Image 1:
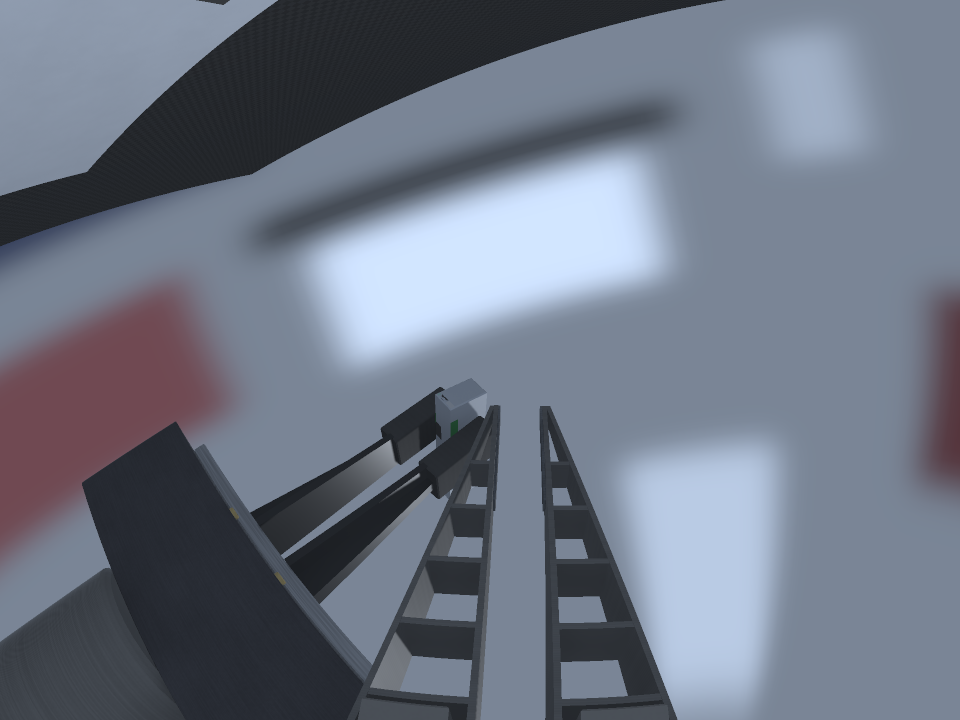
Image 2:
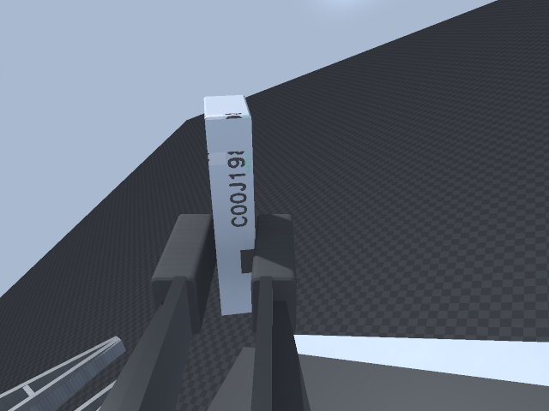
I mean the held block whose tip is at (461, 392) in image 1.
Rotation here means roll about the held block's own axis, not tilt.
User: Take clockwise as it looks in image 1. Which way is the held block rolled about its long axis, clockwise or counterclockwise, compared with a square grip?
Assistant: Clockwise
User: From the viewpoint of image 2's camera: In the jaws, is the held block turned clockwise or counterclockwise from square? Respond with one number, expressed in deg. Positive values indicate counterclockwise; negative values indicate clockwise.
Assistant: 9.0
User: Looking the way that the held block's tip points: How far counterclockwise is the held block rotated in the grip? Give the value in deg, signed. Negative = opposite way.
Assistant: 9.0
